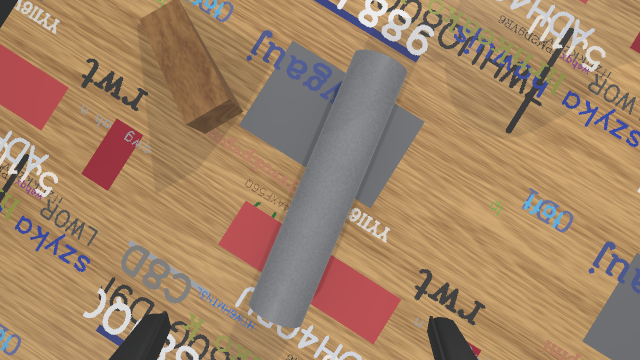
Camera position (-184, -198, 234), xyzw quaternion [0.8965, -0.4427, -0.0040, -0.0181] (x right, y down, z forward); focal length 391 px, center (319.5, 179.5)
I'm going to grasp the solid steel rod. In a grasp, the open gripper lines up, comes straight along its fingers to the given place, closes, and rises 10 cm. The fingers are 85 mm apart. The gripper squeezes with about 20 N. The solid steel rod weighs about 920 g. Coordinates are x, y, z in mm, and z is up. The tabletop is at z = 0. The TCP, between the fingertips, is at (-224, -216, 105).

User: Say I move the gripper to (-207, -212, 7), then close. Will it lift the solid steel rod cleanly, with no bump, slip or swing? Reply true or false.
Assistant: false

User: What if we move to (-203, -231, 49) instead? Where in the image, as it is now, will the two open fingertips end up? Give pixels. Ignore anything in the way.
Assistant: (269, 263) and (450, 265)

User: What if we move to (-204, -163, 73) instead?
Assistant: (130, 177) and (334, 178)

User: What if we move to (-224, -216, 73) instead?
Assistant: (200, 294) and (408, 297)

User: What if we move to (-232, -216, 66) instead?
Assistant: (194, 305) and (393, 307)
